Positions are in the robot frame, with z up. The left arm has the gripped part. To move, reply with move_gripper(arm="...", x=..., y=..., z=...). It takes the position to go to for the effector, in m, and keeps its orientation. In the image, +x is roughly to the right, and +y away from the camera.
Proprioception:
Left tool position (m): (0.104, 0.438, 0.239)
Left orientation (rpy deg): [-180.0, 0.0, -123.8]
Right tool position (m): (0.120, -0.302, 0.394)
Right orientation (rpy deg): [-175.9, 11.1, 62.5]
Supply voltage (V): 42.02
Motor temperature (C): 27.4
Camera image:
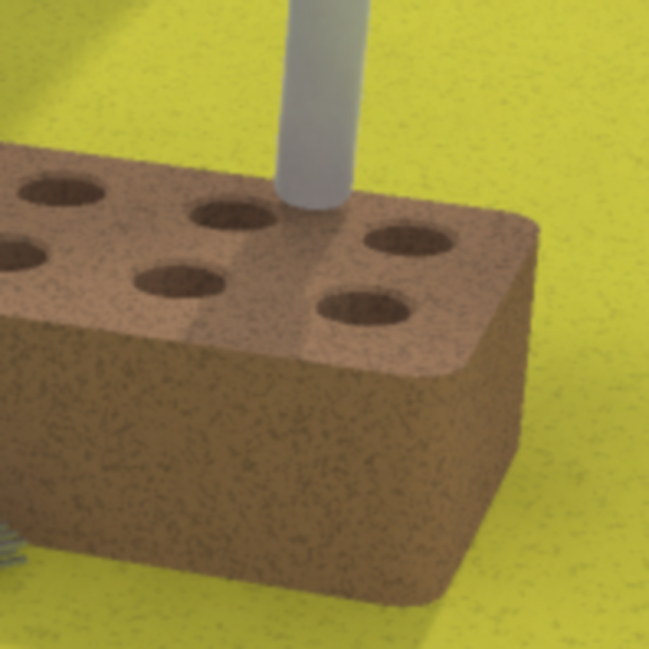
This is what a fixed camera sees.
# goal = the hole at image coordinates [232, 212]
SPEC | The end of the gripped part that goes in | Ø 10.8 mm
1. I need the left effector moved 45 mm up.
move_gripper(arm="left", x=0.104, y=0.438, z=0.284)
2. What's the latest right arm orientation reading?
[-175.9, 11.1, 62.5]
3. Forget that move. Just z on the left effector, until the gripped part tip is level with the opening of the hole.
move_gripper(arm="left", x=0.104, y=0.438, z=0.237)
